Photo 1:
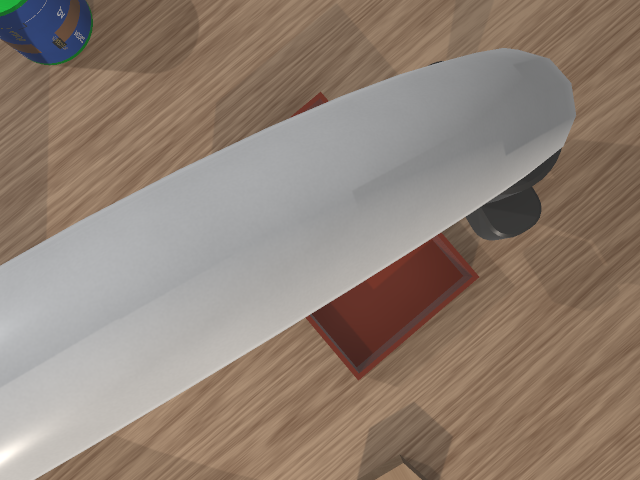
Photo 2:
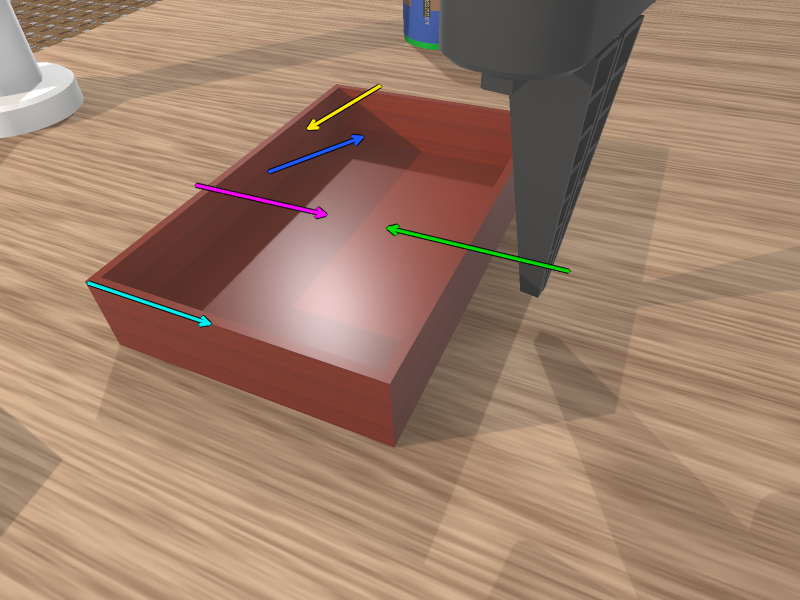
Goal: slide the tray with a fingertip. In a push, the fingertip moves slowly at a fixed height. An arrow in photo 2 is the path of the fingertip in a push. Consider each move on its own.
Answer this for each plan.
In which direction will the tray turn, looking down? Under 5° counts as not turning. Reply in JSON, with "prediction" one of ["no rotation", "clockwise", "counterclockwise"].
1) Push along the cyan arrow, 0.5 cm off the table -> {"prediction": "counterclockwise"}
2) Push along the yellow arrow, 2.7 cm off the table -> {"prediction": "counterclockwise"}
